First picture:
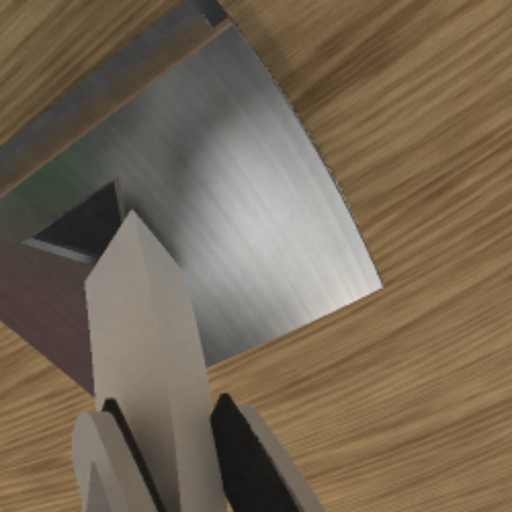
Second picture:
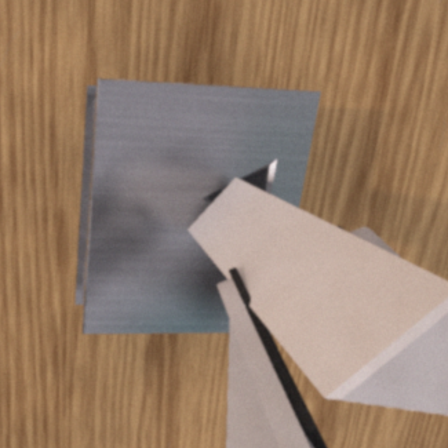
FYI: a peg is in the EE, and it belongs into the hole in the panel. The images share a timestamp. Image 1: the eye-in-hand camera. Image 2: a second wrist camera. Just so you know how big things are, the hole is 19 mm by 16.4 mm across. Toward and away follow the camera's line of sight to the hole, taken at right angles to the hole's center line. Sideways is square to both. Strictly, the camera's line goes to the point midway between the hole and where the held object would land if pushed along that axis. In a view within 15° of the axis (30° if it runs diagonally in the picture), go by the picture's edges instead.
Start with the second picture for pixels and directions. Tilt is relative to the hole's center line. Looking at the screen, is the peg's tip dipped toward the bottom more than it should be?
No
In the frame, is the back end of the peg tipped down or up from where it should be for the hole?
down
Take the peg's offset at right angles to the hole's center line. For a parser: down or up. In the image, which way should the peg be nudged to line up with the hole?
up
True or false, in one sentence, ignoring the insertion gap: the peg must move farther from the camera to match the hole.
True, it must move farther from the camera.
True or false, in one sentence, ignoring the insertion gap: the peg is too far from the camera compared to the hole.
False, it is not too far from the camera.
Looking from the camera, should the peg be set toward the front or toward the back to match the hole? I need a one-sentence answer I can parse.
It should be set toward the back.
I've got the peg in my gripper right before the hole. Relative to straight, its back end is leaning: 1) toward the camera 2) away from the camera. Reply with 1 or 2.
1
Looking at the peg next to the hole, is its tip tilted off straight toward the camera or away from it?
Its tip is tilted off away from the camera.
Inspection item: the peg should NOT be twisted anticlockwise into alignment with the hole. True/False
True
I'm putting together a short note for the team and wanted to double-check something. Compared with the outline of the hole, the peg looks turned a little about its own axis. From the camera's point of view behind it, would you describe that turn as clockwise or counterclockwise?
Counterclockwise
